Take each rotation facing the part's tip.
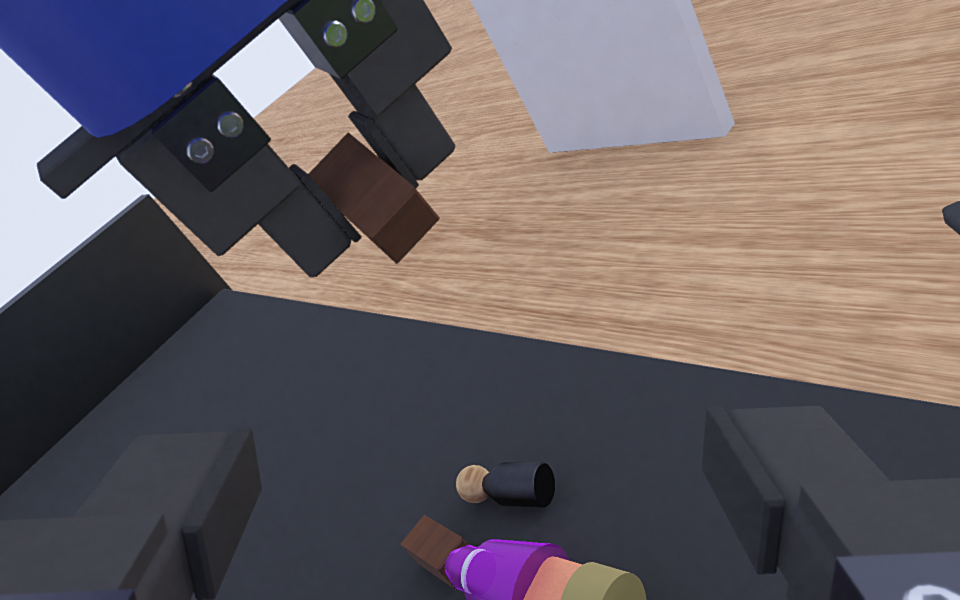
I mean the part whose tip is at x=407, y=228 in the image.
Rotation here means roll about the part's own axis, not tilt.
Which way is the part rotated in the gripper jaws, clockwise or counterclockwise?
counterclockwise

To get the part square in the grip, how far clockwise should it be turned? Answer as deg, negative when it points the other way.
6
